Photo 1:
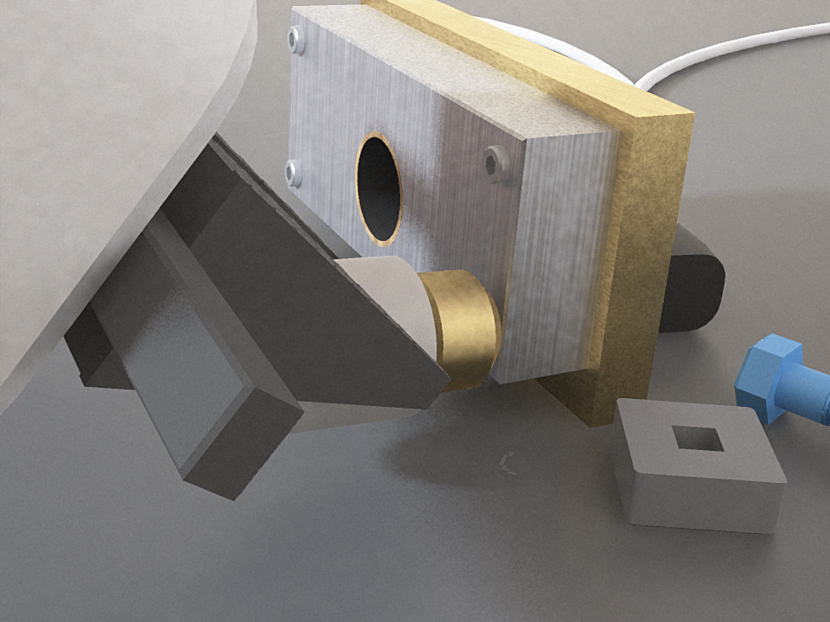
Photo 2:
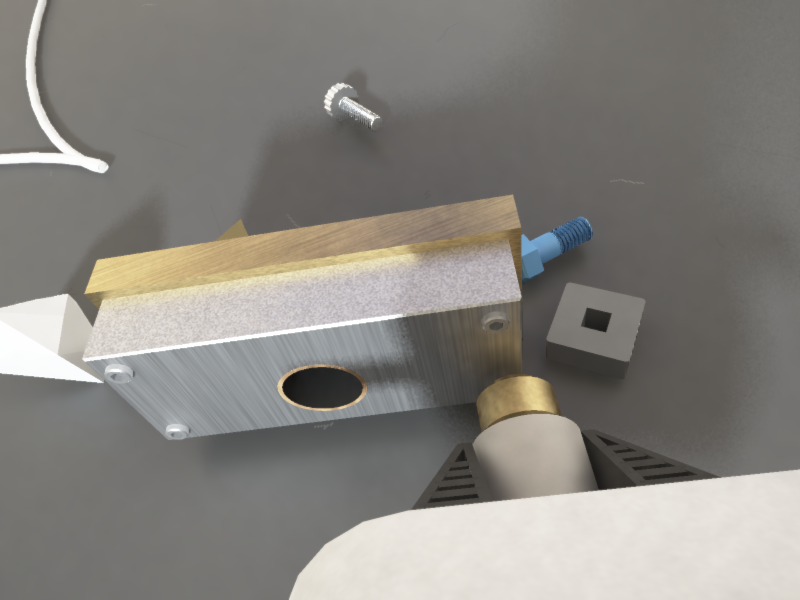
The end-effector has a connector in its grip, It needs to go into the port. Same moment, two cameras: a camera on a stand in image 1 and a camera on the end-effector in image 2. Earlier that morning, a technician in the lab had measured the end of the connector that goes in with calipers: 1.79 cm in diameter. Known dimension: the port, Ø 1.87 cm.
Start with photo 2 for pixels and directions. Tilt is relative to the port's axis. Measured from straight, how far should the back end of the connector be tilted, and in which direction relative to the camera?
4°, away from the camera

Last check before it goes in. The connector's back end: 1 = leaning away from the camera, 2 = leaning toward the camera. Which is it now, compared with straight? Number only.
2

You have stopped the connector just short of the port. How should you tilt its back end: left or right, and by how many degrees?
Left, 2°

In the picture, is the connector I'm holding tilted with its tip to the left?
Yes
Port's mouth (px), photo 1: [378, 189]
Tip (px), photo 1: [478, 327]
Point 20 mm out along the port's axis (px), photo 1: [271, 199]
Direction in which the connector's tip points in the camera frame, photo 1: [0.88, -0.09, 0.47]
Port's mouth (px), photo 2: [322, 388]
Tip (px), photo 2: [513, 389]
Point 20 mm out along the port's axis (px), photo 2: [319, 470]
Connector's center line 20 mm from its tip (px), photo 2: [532, 469]
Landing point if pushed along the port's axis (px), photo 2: [511, 380]
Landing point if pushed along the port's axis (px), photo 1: [493, 325]
